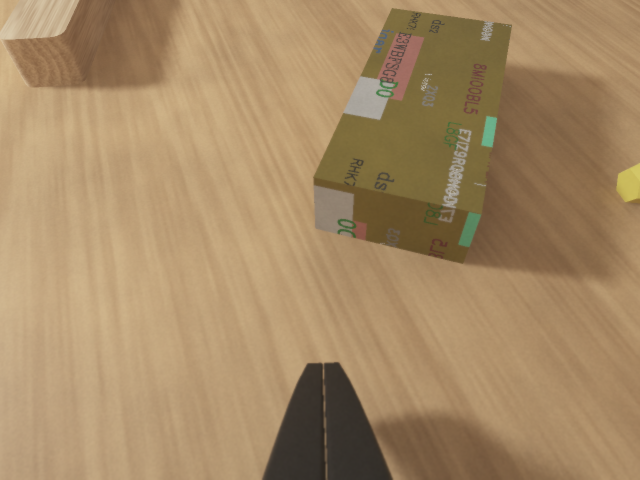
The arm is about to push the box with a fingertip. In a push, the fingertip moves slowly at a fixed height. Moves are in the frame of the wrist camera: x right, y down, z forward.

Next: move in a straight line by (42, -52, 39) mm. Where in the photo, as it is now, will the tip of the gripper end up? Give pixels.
(448, 191)

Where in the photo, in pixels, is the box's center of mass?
(422, 117)

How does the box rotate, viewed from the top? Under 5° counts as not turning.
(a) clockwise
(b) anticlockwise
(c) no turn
b

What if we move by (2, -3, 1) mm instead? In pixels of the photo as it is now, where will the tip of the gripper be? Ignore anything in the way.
(329, 367)
